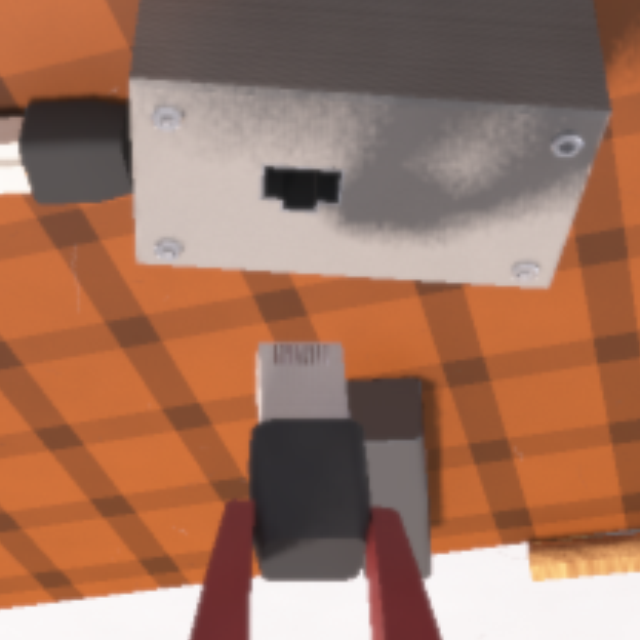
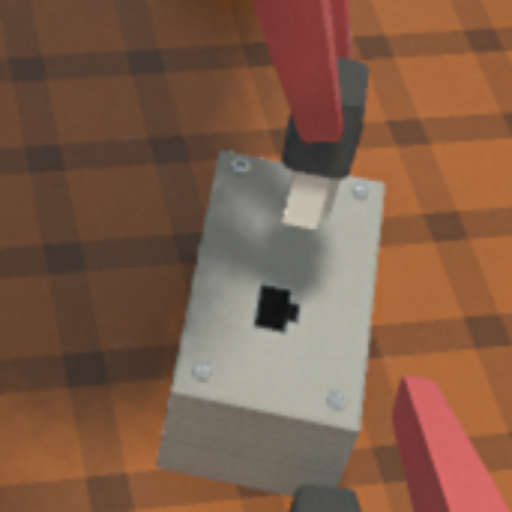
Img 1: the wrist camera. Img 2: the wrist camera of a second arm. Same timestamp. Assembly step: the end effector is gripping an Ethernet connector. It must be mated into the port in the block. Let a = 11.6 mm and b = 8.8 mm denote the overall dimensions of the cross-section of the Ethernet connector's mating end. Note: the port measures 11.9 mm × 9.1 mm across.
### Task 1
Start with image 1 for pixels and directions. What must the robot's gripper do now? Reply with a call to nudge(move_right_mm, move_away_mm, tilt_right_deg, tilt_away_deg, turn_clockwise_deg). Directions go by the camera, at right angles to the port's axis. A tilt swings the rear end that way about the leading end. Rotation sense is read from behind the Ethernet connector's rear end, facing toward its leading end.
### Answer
nudge(0.0, 0.1, -4, 0, 0)
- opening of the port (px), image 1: (301, 184)
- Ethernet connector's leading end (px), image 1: (298, 356)
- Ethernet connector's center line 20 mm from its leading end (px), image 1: (307, 476)
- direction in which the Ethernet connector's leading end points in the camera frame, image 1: [-0.05, -0.83, 0.56]
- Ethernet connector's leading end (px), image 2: (302, 206)
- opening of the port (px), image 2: (272, 308)
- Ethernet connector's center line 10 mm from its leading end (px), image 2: (312, 170)
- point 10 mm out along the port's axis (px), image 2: (281, 279)
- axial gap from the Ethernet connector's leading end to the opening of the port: 0.0335 m
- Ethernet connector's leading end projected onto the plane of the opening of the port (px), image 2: (272, 308)
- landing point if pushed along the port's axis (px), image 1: (301, 184)
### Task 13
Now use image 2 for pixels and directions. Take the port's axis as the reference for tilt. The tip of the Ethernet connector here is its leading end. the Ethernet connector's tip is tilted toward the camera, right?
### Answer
yes
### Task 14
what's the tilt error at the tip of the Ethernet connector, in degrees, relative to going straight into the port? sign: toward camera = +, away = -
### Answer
+4°
